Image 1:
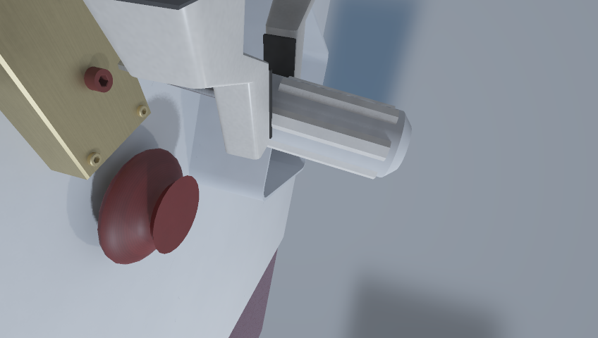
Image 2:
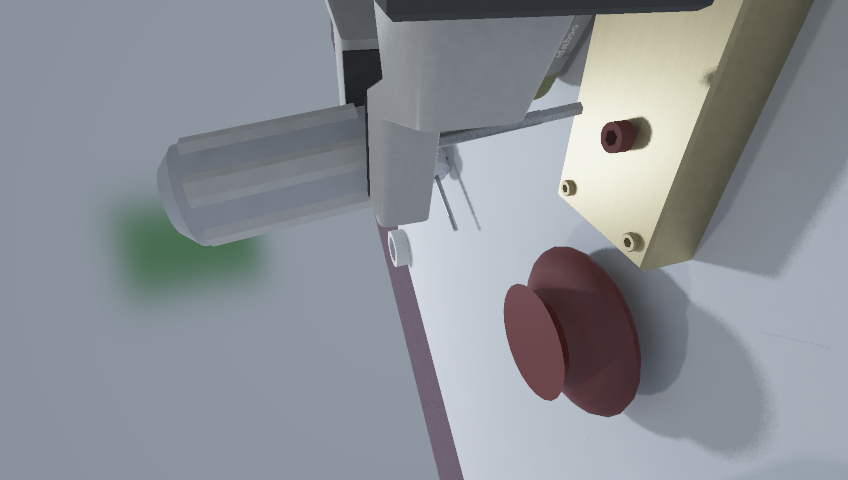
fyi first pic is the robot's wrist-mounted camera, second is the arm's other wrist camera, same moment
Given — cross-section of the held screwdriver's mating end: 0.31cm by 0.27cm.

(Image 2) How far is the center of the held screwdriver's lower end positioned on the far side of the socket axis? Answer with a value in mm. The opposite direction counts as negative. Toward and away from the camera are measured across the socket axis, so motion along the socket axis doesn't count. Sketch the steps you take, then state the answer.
Image 2: tip at [579, 108], socket at [610, 137]
Image 1: tip at [120, 64], socket at [104, 80]
Let g be the gap along the axis, d the offset away from image 2's camera, and s the offset downward in image 2
s ≈ -7.6 mm
In image 2 it looks 5.8 mm out along the axis: 0.78 g + 0.63 d + 0.03 s = 5.8
In image 1 it looks -5.7 mm across the axis (down is positive): 0.92 d + 0.39 s = -5.7
Solving: g = 10.1 mm, d = -3.0 mm
Answer: -3.0

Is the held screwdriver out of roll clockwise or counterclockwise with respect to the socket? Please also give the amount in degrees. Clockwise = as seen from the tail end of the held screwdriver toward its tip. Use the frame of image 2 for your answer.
6 degrees clockwise

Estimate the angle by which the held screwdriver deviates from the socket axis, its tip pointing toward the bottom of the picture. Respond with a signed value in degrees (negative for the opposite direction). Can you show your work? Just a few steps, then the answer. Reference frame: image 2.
Tip at [579, 108]
50 mm back along its center line: [360, 157]
If it were straight, that would be at [357, 135]
The difference has a component of 22.4 px toward the bottom of the picture
At about 5.2 px/mm, that's 22.4 / 5.2 = 4.3 mm
Its tail end leans asin(4.3 / 50) = 5° that way, so its tip points toward the top of the picture
Answer: -5

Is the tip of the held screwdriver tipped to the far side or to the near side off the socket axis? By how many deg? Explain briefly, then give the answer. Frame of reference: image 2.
If it were straight, the held screwdriver would be seen about 54° from end-on
It's seen about 57° from end-on
Its tail end leans 57 - 54 = 3° to the far side, so its tip points to the near side
Answer: 3 degrees to the near side

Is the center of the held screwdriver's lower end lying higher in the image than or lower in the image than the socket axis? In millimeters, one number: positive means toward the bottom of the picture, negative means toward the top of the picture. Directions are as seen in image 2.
-7.6
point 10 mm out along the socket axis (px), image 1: [131, 86]
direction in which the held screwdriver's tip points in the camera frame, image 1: [-0.95, -0.29, 0.07]
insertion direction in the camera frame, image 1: [-0.96, -0.23, 0.14]
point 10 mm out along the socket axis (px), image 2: [574, 143]
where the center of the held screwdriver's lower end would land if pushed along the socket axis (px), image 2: [618, 103]
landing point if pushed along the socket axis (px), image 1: [91, 58]

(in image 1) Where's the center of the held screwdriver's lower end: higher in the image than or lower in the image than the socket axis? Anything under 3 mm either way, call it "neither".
higher

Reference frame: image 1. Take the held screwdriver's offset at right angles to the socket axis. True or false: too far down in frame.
False

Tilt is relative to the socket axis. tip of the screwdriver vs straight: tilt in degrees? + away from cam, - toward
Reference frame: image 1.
-4°

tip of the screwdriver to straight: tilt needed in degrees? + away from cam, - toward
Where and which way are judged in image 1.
+4°
